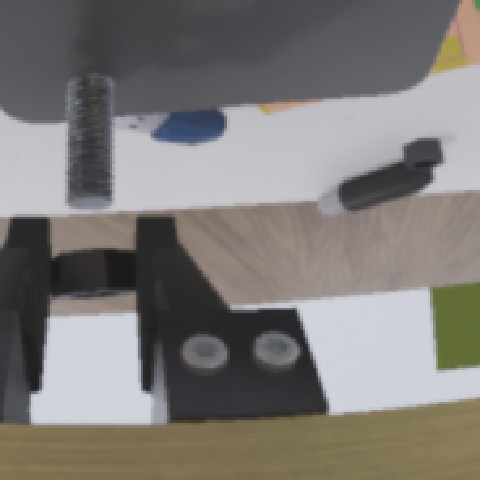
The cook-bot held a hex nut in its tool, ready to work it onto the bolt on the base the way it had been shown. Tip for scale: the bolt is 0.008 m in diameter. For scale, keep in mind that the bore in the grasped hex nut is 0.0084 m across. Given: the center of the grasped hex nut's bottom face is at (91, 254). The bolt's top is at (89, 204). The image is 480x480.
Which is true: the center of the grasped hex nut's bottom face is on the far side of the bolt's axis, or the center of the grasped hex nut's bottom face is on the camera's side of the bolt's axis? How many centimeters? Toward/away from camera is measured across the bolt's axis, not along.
0.7 cm to the far side

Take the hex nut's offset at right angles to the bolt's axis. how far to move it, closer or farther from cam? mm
closer, 7 mm

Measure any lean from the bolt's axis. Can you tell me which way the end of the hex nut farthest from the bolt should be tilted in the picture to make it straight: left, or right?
Left

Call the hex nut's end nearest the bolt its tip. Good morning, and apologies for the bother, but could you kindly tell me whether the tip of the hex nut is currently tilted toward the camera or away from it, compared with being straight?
Toward

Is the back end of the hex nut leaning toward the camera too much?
No

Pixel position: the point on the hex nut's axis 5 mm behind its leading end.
(93, 284)

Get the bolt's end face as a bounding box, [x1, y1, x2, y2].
[65, 197, 113, 210]

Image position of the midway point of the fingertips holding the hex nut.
(93, 245)

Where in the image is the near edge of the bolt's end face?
(89, 197)

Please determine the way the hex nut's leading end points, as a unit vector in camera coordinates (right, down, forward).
[-0.09, -0.96, 0.25]

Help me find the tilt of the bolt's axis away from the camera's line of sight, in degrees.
74

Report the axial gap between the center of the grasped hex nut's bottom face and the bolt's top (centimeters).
0.7

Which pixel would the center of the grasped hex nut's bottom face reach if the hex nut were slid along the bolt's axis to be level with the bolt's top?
(91, 215)

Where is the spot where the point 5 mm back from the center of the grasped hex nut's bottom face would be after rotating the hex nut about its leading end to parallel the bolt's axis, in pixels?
(91, 284)
